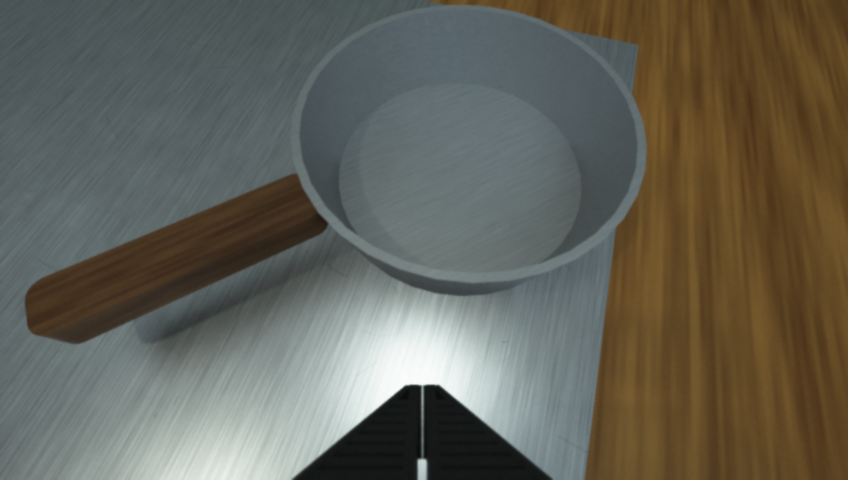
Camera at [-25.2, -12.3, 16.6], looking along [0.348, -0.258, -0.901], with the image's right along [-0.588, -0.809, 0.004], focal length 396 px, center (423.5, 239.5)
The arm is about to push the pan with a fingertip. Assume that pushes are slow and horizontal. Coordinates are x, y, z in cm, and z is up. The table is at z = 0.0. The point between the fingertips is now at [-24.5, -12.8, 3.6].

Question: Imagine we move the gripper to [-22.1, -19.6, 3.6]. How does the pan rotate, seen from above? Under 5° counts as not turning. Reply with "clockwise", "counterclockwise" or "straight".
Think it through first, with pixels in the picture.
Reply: The push goes from [422, 401] to [532, 228].
In the picture, it goes mostly up.
The center of mass is at [448, 164]. Projected to the push's height, it's at [451, 132].
The push's line passes right of the center of mass.
Pushing up, right of the center of mass, turns it counterclockwise.
Answer: counterclockwise
